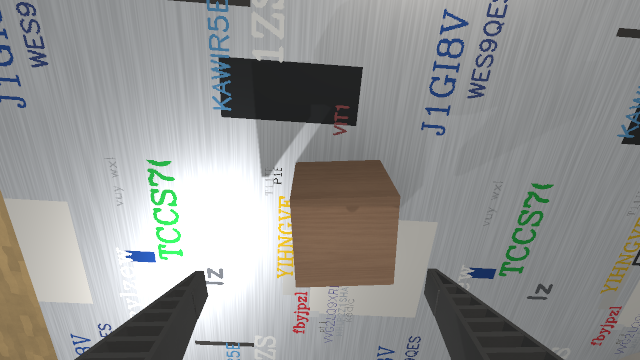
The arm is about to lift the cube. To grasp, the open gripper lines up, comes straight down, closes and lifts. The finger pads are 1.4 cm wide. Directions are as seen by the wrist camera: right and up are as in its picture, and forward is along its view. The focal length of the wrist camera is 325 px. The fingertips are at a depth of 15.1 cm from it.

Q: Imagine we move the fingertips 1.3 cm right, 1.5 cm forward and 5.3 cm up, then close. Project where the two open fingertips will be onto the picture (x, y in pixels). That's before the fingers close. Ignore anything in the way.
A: (241, 170) and (441, 169)

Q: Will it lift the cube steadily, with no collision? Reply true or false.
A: true

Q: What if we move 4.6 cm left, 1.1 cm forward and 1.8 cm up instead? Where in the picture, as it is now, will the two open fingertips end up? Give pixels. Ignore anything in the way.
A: (121, 241) and (326, 239)

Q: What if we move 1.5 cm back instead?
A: (194, 294) and (436, 291)

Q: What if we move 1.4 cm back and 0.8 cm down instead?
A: (194, 313) and (436, 310)

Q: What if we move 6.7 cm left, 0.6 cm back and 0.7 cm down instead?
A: (50, 303) and (279, 300)

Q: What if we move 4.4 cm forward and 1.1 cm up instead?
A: (231, 242) and (401, 240)

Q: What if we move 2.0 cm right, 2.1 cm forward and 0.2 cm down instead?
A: (257, 273) and (449, 271)

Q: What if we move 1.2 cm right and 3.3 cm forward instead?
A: (247, 264) and (427, 262)
